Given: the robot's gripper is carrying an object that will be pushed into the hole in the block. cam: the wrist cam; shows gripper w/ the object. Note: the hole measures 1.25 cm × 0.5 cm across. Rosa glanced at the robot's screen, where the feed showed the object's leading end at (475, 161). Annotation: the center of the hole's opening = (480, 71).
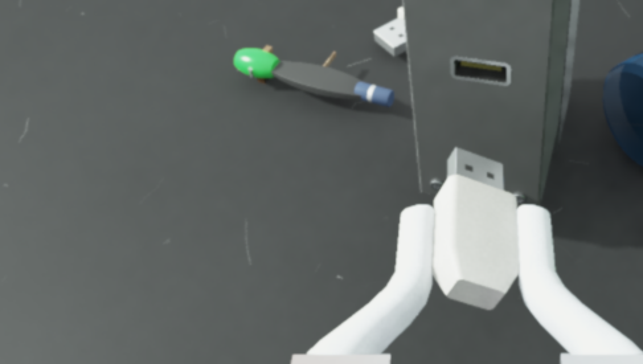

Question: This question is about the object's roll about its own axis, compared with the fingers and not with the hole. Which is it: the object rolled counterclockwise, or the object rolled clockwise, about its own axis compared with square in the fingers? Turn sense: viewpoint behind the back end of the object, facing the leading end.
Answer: Clockwise
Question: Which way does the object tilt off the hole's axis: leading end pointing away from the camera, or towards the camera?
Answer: Away
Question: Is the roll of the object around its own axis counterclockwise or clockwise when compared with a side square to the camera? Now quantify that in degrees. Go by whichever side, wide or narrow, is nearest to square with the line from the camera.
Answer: 26° clockwise
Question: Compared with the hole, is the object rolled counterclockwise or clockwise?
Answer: Clockwise
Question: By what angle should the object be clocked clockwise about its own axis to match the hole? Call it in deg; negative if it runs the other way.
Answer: -26
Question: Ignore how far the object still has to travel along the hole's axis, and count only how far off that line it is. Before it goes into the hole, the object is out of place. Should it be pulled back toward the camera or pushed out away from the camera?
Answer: Pulled back
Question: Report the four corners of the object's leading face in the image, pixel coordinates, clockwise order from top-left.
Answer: (455, 146), (503, 163), (494, 176), (447, 159)
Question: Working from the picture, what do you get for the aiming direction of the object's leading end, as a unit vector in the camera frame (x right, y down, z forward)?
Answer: [0.00, -0.68, 0.73]
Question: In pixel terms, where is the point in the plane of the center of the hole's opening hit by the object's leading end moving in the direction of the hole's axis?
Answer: (490, 111)
